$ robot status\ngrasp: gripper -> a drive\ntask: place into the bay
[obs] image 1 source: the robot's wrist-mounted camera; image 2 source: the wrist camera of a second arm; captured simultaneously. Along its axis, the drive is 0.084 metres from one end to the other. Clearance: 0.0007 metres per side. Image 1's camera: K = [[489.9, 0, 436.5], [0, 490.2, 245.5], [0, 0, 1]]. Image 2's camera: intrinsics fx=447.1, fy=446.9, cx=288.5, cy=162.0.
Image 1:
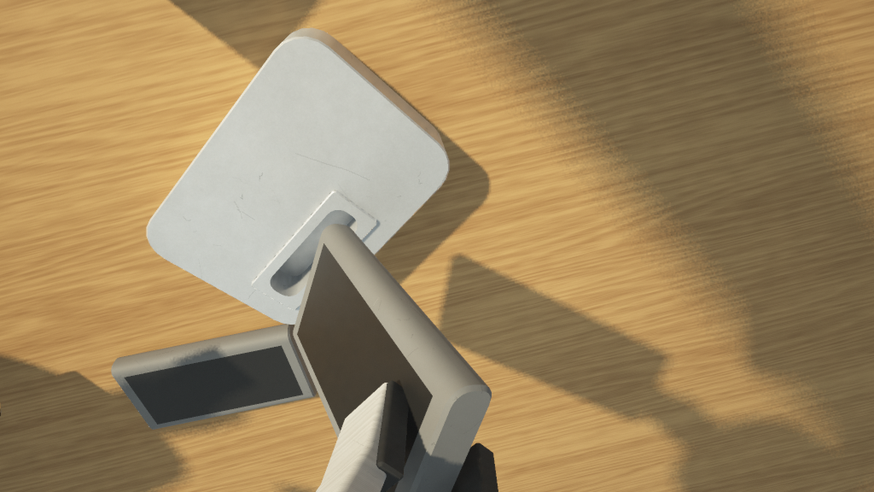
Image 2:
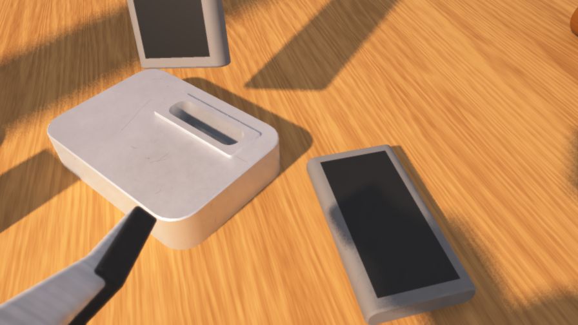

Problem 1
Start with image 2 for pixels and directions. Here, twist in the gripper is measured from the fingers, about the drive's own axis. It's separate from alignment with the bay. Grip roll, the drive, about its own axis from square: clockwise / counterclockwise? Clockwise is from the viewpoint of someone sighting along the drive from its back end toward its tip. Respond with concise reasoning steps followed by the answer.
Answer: Across its tip, its midline runs from [146, 66] to [227, 65]
Square in the fingers, that would run from [161, 62] to [213, 69]
So it's rolled about 25° counterclockwise
Answer: counterclockwise
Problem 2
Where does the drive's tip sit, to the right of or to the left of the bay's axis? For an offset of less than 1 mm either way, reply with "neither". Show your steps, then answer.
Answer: Tip at [185, 66], bay at [205, 121]
Gap along the axis ≈ 28.2 mm
Pushed straight in, it lands at [195, 114]
Its miss has a component of 8.3 px left
Scale that way ≈ 2.02 px/mm
Offset = 8.3 / 2.02 = 4.1 mm
Answer: left
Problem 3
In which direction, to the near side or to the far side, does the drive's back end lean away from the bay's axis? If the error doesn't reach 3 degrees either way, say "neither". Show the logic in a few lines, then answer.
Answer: If it were straight, the drive would be seen about 59° from end-on
It's seen about 80° from end-on
Its back end leans 80 - 59 = 21° to the far side, so its tip points to the near side
Answer: far side
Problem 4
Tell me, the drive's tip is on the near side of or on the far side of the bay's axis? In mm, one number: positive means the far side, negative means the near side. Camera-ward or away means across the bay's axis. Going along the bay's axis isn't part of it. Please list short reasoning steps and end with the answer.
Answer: Image 2: tip at [185, 66], bay at [205, 121]
Image 1: tip at [322, 284], bay at [312, 255]
Let g be the gap along the axis, d the offset away from image 2's camera, and s the offset to the right in image 2
s ≈ -4.1 mm
In image 2 it looks 26.7 mm out along the axis: 0.78 g + 0.62 d + 0.01 s = 26.7
In image 1 it looks 4.9 mm across the axis (right is positive): 0.89 d + 0.45 s = 4.9
Solving: g = 28.3 mm, d = 7.6 mm
Answer: 7.6
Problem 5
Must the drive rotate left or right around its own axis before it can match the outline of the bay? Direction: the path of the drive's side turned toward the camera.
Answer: left
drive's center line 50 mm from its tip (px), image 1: [377, 375]
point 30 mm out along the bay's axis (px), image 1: [303, 301]
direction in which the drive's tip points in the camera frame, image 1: [-0.47, -0.41, 0.78]
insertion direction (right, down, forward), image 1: [-0.11, -0.51, 0.85]
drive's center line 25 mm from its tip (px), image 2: [175, 9]
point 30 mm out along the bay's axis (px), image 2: [195, 70]
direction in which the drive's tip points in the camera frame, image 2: [0.09, 0.91, 0.39]
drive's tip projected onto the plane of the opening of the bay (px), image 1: [328, 242]
